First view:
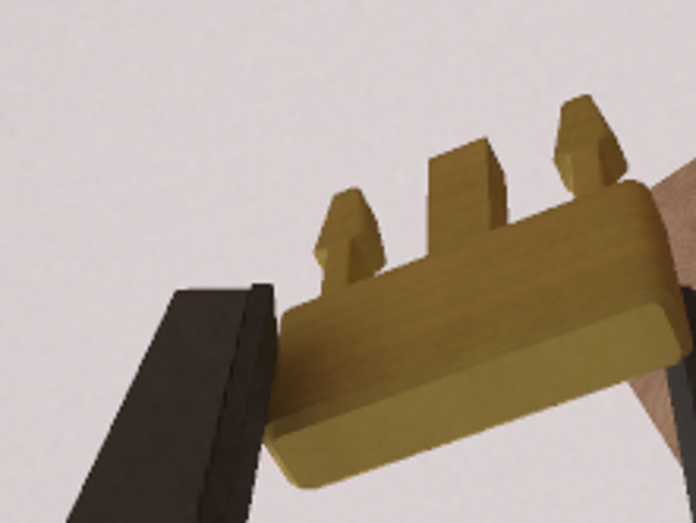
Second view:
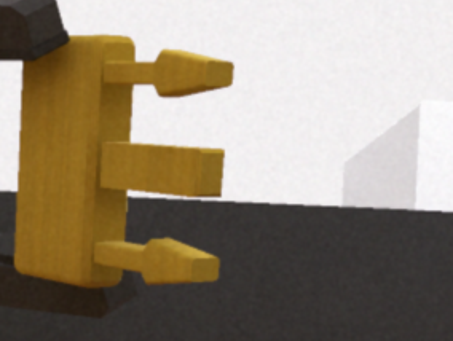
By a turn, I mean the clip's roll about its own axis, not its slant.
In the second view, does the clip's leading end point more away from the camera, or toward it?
toward
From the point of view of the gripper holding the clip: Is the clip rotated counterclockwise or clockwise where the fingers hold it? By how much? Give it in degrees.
counterclockwise, 24.1 degrees
